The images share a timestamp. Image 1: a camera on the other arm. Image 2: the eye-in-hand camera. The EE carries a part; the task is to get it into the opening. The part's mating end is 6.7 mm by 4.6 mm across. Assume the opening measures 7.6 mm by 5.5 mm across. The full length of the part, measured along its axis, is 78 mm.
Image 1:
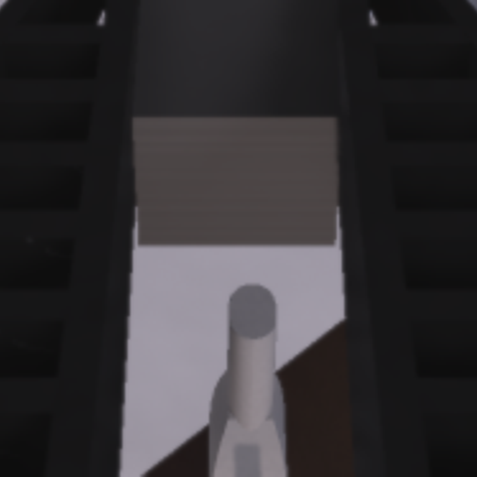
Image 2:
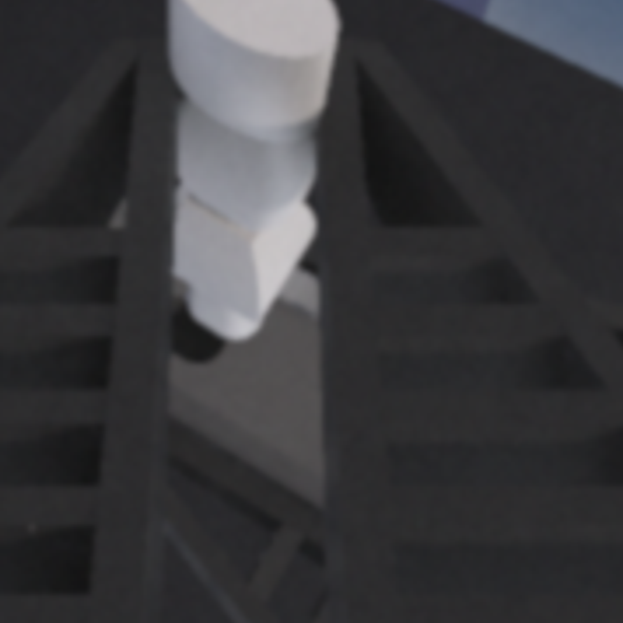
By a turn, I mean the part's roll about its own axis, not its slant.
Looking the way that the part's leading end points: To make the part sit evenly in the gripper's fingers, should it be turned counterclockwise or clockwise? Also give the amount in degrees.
counterclockwise, 32°
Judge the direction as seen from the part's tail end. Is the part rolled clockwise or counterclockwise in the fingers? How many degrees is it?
clockwise, 32°
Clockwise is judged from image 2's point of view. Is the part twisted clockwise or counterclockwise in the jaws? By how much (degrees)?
clockwise, 32°
